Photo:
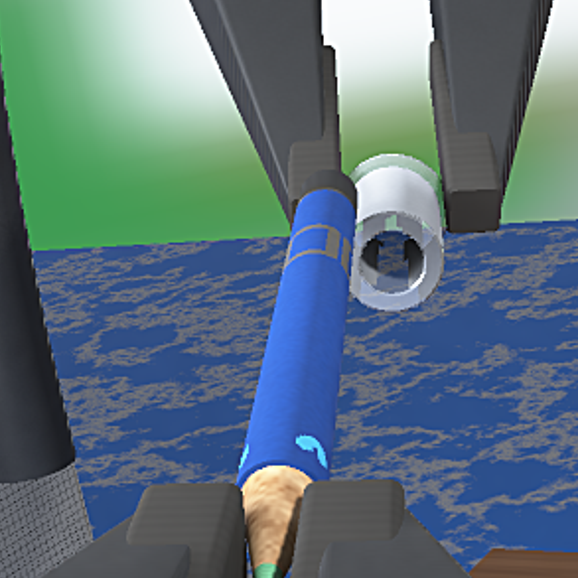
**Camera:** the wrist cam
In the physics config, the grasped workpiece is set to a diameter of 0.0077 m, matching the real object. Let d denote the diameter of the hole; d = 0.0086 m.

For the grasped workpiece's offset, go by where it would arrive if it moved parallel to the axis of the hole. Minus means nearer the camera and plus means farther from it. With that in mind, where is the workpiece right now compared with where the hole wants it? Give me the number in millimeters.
-8.6 mm

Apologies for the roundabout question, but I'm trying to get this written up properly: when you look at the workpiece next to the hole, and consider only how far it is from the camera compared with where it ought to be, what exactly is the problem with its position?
It's too close to the camera

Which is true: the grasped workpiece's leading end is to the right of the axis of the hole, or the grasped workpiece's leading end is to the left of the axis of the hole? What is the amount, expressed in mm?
Left, 9.0 mm

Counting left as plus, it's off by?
9.0 mm

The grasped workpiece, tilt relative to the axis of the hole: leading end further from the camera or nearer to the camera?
Nearer

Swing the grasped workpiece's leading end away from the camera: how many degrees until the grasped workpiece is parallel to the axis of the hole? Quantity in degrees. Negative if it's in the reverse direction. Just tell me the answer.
2
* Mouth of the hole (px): (392, 263)
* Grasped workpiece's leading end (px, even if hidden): (329, 195)
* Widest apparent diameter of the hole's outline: 64 px
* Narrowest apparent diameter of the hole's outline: 62 px
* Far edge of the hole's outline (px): (389, 294)
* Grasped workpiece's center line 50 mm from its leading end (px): (307, 331)
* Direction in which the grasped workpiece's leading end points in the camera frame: [0.01, -0.43, 0.90]
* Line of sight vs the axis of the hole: 16°
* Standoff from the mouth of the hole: 0.7 mm
